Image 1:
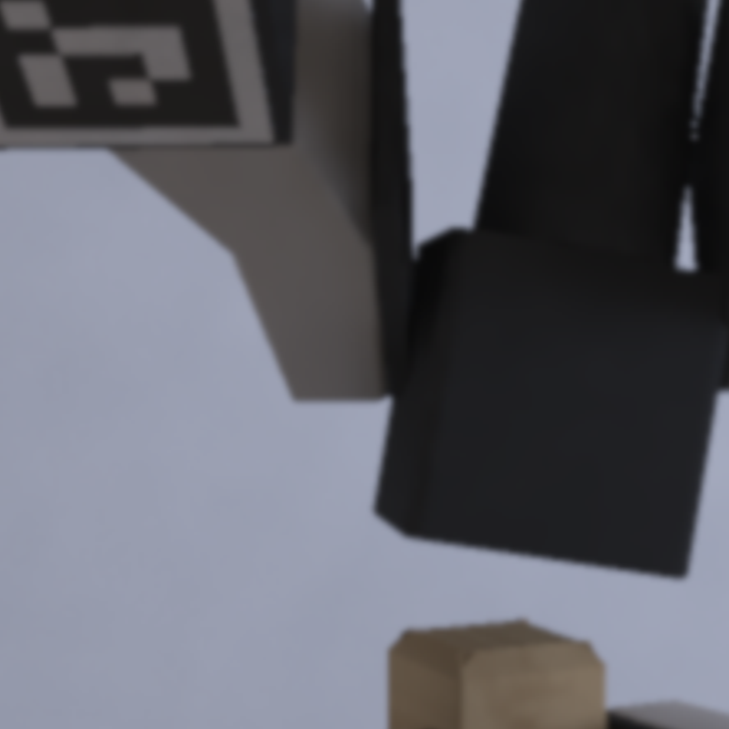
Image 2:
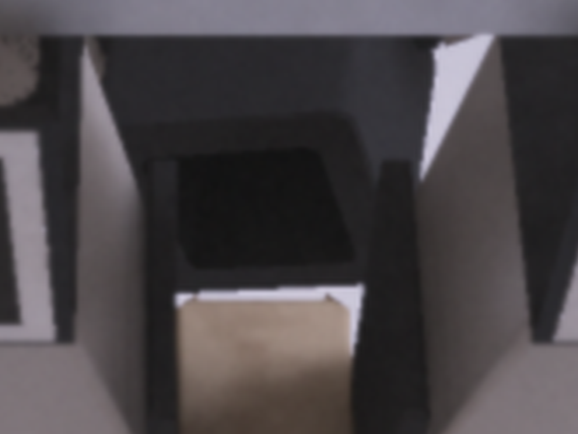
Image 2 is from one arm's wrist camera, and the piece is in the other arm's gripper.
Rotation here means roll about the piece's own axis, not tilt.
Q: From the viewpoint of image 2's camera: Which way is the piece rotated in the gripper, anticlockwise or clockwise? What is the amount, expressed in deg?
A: clockwise, 9°
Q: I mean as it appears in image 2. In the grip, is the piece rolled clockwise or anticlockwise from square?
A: clockwise
